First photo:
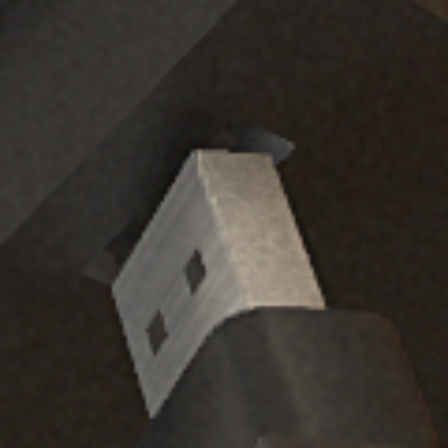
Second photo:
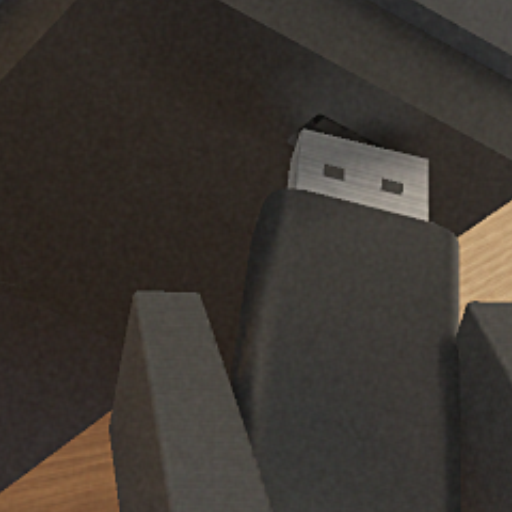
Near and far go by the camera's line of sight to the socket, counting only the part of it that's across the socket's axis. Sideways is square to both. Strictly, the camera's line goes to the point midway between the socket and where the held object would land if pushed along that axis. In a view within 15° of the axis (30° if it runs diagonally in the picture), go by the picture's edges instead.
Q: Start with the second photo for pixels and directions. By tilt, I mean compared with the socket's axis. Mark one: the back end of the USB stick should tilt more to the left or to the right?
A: right
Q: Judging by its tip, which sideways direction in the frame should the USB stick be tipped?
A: Left
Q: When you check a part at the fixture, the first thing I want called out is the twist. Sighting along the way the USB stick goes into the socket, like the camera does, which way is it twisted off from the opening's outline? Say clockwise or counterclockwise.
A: counterclockwise
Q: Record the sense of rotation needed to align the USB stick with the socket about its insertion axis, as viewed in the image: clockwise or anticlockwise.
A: clockwise
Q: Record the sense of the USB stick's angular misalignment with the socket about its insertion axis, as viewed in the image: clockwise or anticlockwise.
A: anticlockwise
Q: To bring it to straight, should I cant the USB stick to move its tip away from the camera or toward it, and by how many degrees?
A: Tip toward the camera, 8°
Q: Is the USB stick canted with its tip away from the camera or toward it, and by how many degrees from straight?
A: Tip away from the camera, 8°
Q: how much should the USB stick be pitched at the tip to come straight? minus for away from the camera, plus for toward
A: +8°
